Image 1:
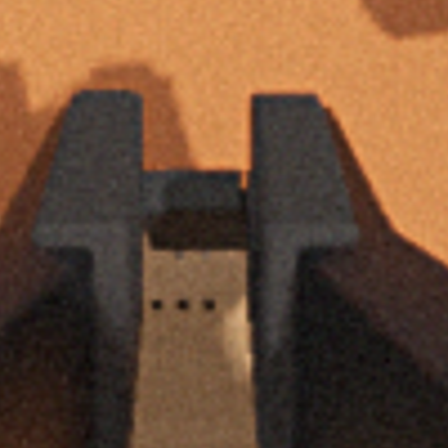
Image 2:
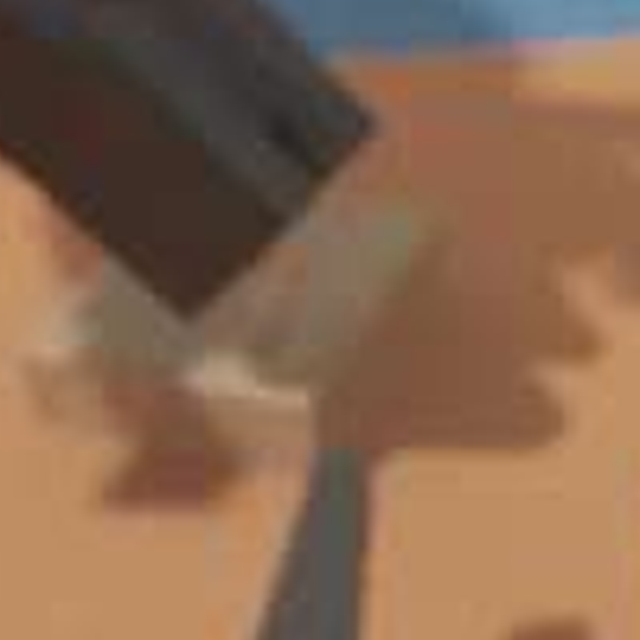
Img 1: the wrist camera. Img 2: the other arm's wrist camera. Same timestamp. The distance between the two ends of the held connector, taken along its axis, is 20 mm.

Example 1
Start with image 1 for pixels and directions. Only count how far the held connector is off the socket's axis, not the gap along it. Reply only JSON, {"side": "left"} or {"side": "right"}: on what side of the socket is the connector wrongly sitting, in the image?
{"side": "right"}
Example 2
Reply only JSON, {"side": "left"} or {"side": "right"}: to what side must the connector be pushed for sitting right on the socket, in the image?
{"side": "left"}
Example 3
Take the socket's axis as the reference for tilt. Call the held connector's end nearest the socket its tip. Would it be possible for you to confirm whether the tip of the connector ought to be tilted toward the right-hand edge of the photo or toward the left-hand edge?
It ought to be tilted toward the left-hand edge.
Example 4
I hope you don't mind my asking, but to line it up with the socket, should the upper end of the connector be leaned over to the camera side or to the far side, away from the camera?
Far side
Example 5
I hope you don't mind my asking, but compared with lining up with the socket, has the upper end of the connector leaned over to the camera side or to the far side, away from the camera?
Camera side
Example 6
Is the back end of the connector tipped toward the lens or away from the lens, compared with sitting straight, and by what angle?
Toward the lens, 4.7°
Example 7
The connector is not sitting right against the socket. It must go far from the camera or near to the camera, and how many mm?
Near to the camera, by 2.6 mm.
